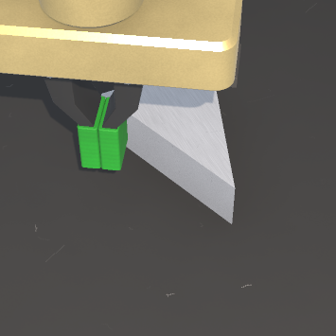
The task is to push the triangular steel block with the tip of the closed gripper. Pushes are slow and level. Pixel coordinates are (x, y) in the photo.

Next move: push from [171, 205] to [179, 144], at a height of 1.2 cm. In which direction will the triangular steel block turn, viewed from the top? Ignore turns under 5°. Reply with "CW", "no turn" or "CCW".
CCW
